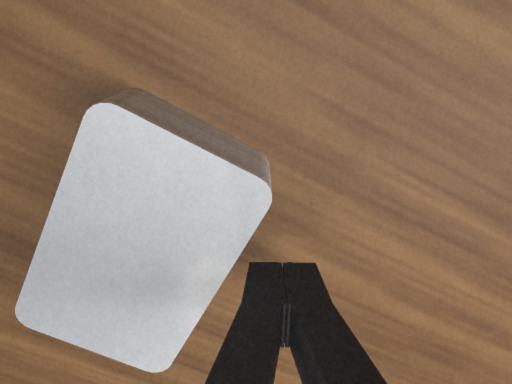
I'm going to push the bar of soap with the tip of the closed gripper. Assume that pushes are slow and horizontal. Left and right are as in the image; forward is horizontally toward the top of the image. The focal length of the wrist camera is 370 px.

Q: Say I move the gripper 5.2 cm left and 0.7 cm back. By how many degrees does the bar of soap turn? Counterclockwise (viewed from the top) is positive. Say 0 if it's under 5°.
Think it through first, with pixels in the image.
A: The push goes from (281, 282) to (133, 297).
In the image, it goes mostly left.
The center of mass is at (145, 239). Projected to the push's height, it's at (139, 249).
The push's line passes below the center of mass.
Pushing left, below the center of mass, turns it clockwise.
Answer: -30

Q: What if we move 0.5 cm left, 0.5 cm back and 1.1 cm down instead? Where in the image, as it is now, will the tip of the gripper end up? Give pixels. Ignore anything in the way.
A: (265, 274)
